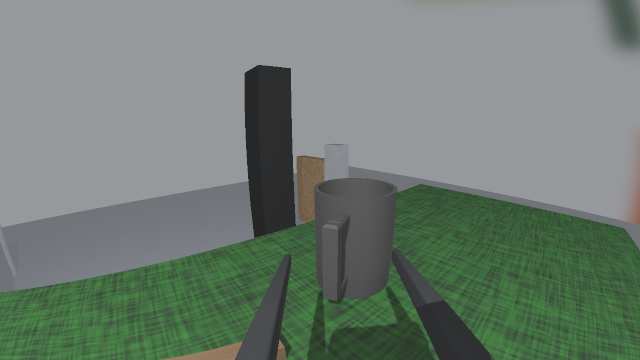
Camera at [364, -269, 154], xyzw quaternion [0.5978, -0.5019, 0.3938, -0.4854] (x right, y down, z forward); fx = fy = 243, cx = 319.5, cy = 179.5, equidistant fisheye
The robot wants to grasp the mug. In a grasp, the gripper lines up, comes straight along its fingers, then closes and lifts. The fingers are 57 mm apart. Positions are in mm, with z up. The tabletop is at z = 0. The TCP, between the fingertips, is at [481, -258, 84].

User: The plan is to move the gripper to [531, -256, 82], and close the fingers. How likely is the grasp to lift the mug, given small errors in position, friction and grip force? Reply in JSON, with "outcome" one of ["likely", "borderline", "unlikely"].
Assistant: {"outcome": "likely"}
